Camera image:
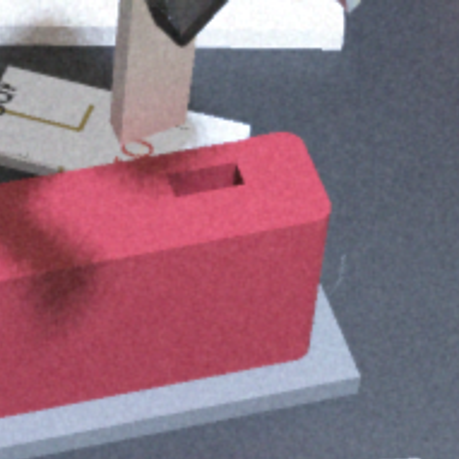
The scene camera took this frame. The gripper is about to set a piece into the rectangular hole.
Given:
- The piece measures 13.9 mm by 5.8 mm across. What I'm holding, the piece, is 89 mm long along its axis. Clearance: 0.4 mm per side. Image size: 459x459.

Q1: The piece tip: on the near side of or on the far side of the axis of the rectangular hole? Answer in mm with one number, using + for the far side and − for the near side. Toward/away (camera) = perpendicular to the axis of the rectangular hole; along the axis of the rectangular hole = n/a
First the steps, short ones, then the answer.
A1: Tip at (147, 122), rectangular hole at (205, 179)
Gap along the axis ≈ 7.9 mm
Pushed straight in, it lands at (145, 151)
Its miss has a component of 23.9 px to the far side
Scale that way ≈ 3.56 px/mm
Offset = 23.9 / 3.56 = 6.7 mm
So: 6.7
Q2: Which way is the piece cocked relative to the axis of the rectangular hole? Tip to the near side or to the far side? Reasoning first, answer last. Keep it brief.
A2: Tip at (147, 122)
30 mm back along its center line: (155, 47)
If it were straight, that would be at (154, 3)
The difference has a component of 36.3 px to the near side
At about 3.64 px/mm, that's 36.3 / 3.64 = 10.0 mm
Its upper end leans asin(10.0 / 30) = 19° that way, so its tip points to the far side
So: far side
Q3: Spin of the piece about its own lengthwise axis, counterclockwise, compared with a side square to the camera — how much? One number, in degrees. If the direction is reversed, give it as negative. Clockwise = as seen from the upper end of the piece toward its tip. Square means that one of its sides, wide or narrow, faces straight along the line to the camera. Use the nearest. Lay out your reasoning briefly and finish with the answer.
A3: Across its tip, its midline runs from (115, 134) to (179, 110)
Square to the camera, that would run from (112, 119) to (182, 125)
So it's rolled about 27° counterclockwise
So: 27
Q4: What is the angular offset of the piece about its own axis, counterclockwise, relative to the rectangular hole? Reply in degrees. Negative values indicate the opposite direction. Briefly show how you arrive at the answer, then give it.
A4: Across its tip, its midline runs from (115, 134) to (179, 110)
Matched to the rectangular hole, that would run from (113, 130) to (181, 114)
So it's rolled about 7° counterclockwise
So: 7
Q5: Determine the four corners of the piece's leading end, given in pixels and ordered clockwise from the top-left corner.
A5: (109, 122), (174, 98), (185, 123), (120, 146)
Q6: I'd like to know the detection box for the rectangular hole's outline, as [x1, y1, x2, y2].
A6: [166, 161, 245, 197]
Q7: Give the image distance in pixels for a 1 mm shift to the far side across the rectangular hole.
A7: 3.6
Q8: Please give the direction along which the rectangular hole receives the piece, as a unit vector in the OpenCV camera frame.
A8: [0.01, 0.54, 0.84]
